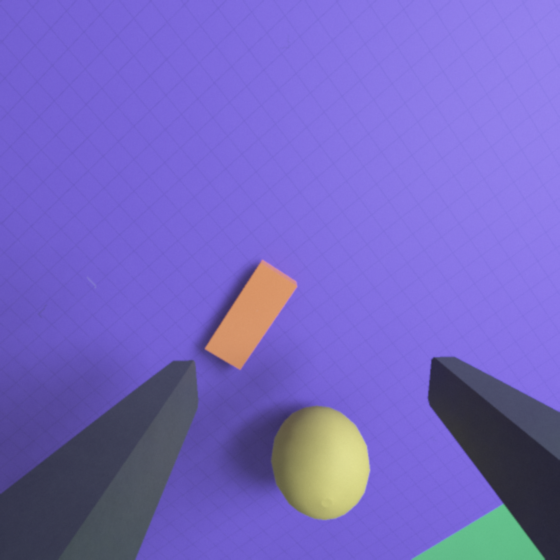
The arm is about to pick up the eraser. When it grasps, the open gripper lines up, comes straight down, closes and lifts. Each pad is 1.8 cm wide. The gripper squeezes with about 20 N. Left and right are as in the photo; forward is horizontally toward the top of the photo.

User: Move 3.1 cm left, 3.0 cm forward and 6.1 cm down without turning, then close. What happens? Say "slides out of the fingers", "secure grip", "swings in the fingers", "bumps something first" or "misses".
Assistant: slides out of the fingers
